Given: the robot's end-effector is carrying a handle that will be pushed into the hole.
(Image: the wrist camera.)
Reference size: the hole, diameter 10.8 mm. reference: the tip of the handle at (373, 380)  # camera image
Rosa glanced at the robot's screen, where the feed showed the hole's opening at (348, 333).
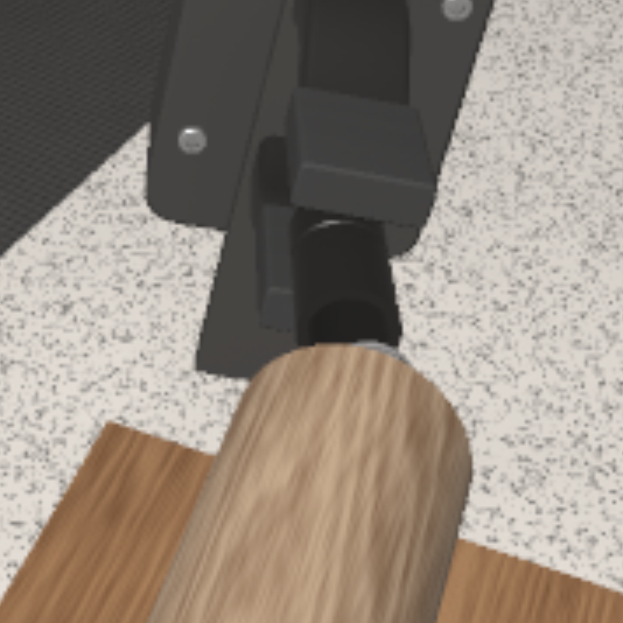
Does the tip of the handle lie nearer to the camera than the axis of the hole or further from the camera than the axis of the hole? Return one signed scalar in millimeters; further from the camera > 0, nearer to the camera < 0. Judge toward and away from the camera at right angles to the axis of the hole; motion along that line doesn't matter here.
-17.4

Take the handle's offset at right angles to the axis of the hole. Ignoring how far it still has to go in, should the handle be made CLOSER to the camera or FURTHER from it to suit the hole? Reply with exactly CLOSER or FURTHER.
FURTHER

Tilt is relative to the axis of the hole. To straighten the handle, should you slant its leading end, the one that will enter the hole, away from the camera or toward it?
toward

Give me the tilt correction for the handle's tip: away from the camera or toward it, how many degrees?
Toward the camera, 11°

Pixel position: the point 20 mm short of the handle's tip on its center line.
(338, 485)

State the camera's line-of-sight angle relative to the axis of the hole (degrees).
37

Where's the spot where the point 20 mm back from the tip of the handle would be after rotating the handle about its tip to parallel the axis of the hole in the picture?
(393, 516)

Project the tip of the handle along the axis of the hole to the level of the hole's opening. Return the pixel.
(350, 218)
